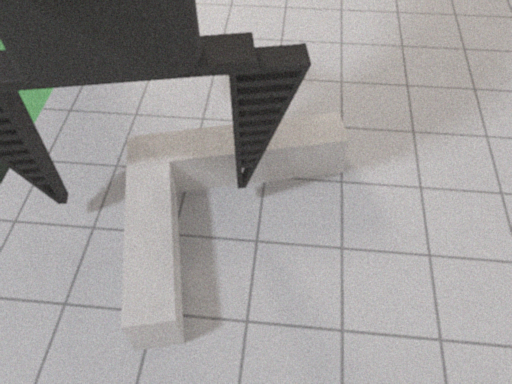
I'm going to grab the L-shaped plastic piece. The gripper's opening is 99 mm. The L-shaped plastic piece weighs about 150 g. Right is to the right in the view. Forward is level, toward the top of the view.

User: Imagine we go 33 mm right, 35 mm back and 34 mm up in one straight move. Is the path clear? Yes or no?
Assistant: Yes
